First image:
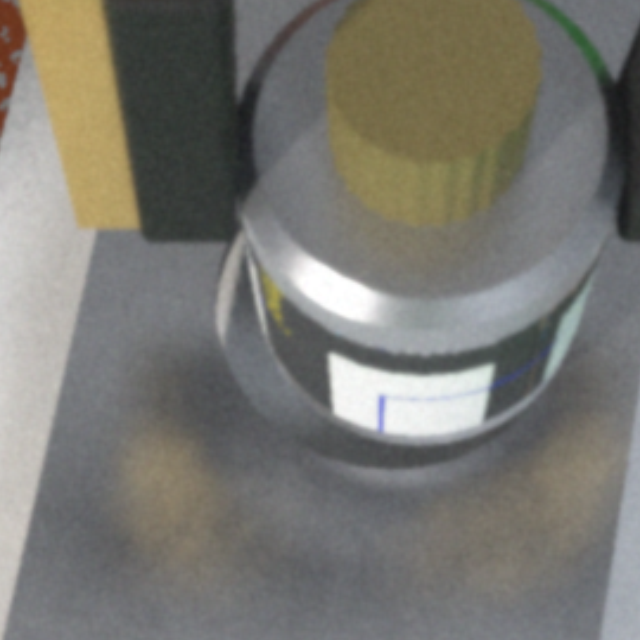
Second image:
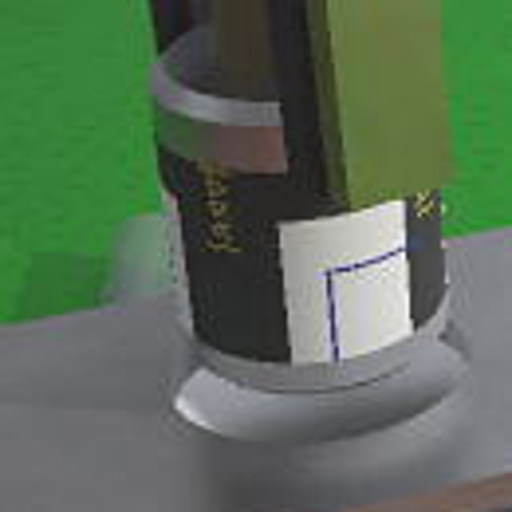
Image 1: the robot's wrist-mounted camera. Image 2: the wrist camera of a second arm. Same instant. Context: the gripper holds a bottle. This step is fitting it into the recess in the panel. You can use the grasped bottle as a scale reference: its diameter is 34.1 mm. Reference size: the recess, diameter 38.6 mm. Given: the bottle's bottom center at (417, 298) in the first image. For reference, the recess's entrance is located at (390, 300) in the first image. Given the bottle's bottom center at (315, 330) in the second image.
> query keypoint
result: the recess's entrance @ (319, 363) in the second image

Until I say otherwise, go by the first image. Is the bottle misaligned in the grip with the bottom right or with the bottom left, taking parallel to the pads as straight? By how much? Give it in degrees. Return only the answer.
right, 3.8°

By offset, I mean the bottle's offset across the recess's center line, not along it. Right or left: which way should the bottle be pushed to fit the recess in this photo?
It should be pushed to the left.

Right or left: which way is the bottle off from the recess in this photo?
It's off to the right.

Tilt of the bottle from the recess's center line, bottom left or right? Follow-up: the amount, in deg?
right, 3.7°

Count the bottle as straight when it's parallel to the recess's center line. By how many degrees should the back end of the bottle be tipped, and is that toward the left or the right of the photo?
3.7°, toward the right.

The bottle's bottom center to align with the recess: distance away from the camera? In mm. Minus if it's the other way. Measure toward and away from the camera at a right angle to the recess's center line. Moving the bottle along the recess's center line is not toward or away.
0.3
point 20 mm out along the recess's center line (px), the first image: (405, 227)
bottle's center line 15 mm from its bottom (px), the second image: (305, 226)
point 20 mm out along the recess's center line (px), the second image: (302, 220)
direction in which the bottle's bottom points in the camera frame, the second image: [0.06, 0.90, 0.43]
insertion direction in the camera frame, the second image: [0.09, 0.92, 0.38]
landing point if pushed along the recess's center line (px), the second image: (318, 352)
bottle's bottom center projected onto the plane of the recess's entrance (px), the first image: (414, 308)
